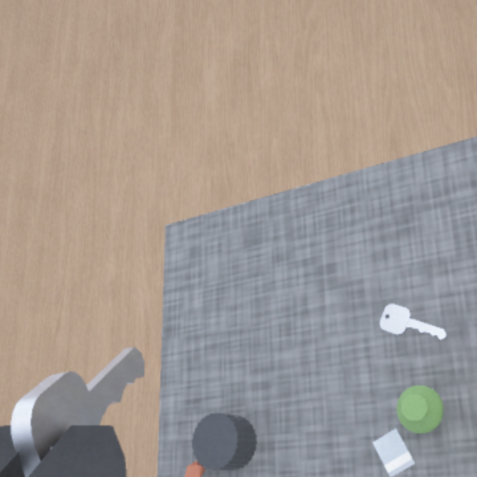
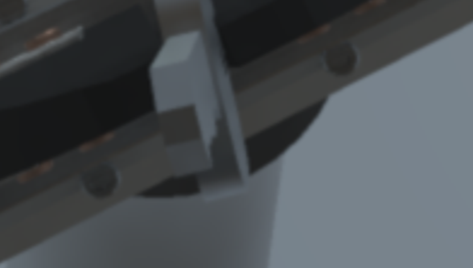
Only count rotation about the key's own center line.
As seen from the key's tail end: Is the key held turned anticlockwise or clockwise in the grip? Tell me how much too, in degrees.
Anticlockwise, 14°
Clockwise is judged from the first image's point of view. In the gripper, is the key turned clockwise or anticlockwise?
Anticlockwise
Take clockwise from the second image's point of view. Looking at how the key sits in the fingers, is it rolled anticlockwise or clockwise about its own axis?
Clockwise
